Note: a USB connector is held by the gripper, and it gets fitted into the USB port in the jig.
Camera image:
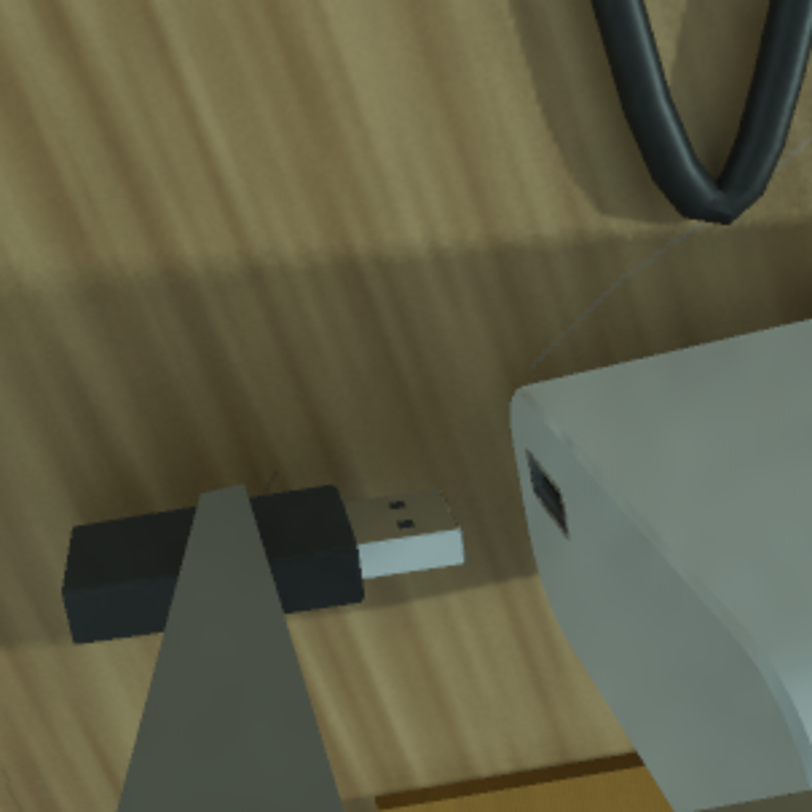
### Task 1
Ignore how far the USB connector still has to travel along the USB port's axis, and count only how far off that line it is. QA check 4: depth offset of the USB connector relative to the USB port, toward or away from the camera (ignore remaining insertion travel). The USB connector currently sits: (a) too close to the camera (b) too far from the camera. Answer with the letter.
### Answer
b

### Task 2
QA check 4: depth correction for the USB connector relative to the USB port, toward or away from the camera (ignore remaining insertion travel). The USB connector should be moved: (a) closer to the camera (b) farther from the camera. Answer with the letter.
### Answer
a

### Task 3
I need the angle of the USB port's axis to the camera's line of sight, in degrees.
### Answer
79°

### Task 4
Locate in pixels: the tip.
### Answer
(452, 524)

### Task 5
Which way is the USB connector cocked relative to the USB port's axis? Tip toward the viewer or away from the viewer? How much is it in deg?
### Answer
Away, 2°

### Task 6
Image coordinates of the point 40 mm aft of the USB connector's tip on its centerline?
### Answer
(121, 575)

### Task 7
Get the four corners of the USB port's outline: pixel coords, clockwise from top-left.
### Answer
(528, 453), (561, 495), (567, 535), (534, 490)

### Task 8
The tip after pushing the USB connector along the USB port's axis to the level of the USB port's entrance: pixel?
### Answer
(545, 503)

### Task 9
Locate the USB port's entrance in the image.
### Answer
(547, 492)

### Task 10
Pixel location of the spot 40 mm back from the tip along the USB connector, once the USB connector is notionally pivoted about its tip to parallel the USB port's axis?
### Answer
(125, 595)

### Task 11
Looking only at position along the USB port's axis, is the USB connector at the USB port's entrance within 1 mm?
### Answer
No

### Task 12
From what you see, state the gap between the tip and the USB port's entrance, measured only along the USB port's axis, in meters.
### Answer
0.0109 m

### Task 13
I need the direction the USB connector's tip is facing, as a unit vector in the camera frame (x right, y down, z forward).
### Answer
[0.98, -0.17, -0.12]

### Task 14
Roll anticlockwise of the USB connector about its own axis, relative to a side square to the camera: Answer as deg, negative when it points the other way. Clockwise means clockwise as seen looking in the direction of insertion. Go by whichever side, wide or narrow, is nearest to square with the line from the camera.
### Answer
-27

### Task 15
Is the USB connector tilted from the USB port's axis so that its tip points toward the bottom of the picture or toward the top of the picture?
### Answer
Down

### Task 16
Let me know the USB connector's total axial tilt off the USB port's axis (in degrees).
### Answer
4°
